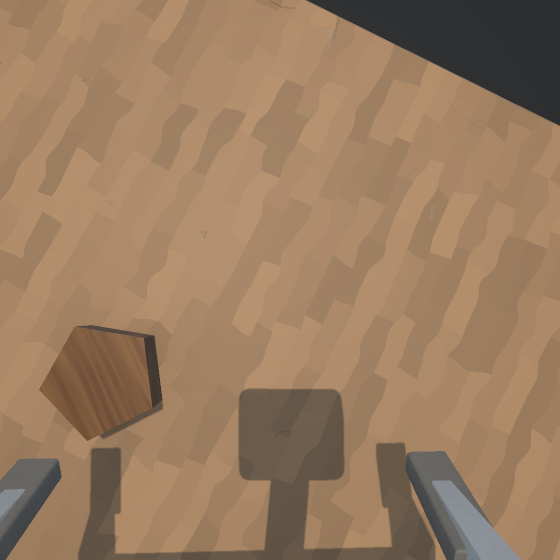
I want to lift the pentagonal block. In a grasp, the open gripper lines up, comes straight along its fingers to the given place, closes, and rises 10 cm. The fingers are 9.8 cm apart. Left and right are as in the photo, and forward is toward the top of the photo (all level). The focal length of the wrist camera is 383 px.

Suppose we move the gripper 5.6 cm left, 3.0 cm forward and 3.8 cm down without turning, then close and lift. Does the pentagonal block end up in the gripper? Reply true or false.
true

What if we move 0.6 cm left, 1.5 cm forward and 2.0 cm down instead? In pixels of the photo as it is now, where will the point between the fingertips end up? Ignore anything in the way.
(223, 396)

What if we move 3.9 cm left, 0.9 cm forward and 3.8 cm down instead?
(141, 402)

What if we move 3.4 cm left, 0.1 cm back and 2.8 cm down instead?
(146, 437)

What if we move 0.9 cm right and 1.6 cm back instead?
(265, 521)
